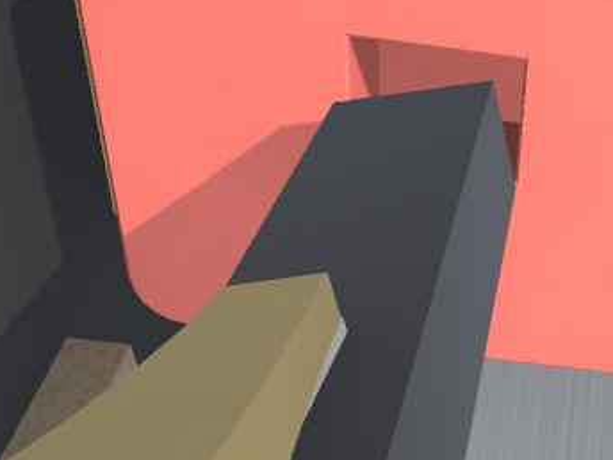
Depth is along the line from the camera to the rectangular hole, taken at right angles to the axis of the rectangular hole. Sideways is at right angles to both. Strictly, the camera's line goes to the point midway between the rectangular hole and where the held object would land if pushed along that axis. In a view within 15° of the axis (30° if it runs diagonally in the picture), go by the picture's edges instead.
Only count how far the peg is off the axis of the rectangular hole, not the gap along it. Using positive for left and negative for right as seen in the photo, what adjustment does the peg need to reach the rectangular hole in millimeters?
+1.1 mm
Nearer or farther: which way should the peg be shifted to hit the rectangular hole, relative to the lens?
Nearer
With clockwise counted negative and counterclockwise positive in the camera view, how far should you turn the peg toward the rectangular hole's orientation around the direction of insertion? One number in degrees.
-16°
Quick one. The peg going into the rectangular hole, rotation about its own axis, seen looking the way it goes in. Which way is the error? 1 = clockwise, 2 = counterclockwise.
2
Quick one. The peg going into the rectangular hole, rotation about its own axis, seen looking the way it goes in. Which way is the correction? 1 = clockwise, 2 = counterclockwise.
1
